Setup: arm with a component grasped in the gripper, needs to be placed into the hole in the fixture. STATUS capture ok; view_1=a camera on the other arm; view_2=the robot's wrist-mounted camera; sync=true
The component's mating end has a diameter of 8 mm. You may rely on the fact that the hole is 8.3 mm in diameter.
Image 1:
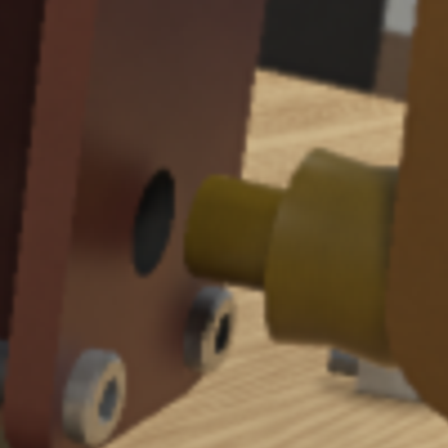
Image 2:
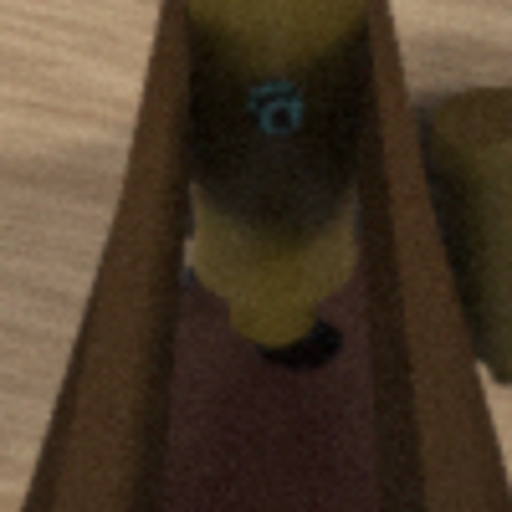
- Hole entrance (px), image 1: [153, 222]
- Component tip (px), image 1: [203, 225]
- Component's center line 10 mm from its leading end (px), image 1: [328, 252]
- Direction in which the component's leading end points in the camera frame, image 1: [-0.91, -0.22, 0.36]
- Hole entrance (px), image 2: [299, 341]
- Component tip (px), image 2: [273, 318]
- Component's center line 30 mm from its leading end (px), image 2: [275, 45]
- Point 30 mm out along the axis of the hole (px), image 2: [305, 76]
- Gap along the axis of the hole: 3.0 mm
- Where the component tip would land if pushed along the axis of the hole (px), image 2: [272, 341]
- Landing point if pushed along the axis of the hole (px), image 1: [166, 217]
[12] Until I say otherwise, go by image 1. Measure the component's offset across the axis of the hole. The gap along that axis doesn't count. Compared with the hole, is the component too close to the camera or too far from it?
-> Too far
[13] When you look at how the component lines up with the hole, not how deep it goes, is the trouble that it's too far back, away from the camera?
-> Yes
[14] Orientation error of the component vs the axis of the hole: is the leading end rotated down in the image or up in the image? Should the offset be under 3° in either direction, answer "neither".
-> neither
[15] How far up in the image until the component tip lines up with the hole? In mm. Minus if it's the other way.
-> -0.6
